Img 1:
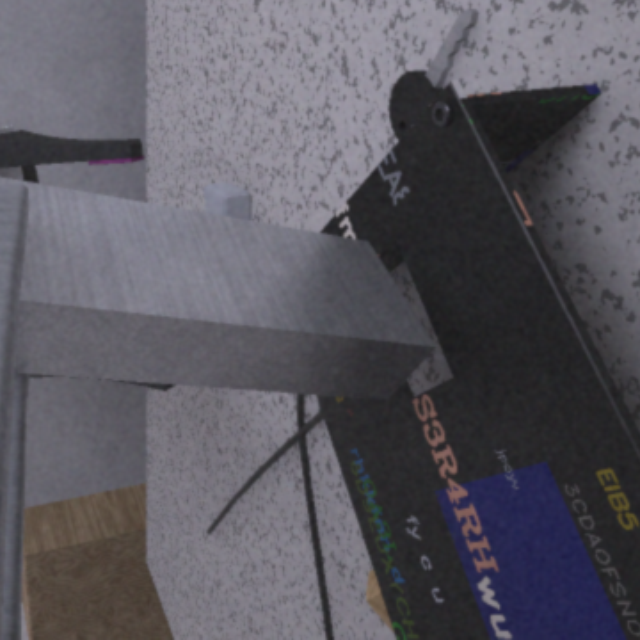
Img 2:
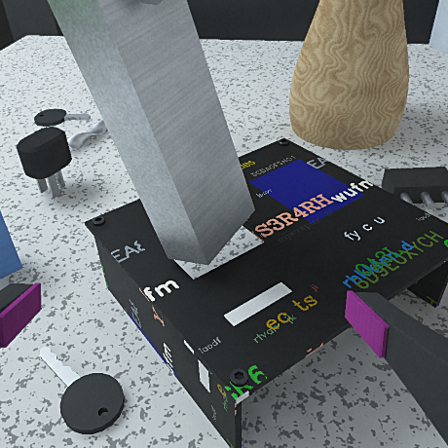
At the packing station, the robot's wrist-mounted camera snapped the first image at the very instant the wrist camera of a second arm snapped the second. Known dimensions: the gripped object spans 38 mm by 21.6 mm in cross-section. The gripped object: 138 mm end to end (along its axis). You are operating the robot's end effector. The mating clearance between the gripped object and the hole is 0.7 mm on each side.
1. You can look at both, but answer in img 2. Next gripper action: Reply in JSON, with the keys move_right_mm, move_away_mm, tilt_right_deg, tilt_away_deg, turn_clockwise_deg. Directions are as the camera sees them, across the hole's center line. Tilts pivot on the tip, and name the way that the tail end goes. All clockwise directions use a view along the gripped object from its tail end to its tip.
{"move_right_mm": 0.9, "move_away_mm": 0.5, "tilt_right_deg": 16, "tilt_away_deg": -7, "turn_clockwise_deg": 21}
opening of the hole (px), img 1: (400, 318)
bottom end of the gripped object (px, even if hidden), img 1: (380, 318)
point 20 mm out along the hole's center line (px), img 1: (334, 329)
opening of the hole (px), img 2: (215, 245)
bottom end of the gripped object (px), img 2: (213, 236)
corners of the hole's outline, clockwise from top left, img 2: (163, 250), (234, 215), (267, 240), (193, 279)
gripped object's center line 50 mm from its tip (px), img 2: (171, 130)
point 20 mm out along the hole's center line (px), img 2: (214, 208)
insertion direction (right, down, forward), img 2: [0.07, 0.77, 0.63]
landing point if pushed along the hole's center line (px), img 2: (213, 246)
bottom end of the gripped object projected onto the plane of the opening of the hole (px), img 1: (399, 315)
